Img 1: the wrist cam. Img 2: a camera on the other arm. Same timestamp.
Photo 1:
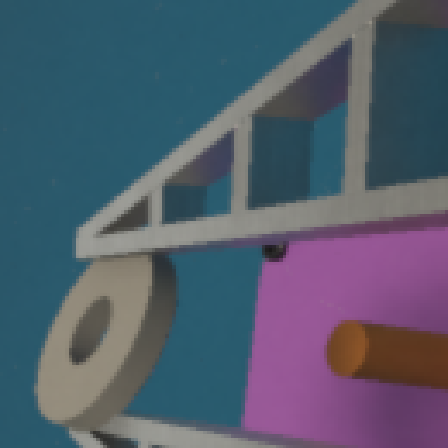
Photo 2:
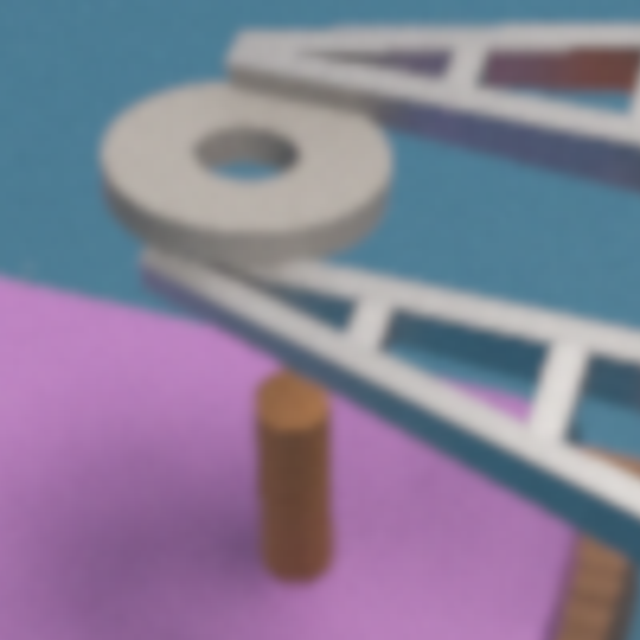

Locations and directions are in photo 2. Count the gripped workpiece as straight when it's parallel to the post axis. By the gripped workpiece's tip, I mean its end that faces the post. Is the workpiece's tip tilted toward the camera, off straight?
Yes.

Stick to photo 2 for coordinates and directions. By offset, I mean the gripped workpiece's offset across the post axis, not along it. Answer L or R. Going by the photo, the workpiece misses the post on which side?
L

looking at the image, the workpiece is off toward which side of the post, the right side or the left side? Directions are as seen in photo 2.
the left side

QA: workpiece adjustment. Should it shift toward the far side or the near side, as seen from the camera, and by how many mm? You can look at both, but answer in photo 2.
Far side, 2.5 mm

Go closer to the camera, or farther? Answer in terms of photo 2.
Farther.

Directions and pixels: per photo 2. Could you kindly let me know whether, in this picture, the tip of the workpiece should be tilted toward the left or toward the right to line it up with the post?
The tip should be tilted toward the right.

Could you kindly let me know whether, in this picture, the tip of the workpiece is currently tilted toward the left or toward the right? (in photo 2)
The tip is tilted toward the left.
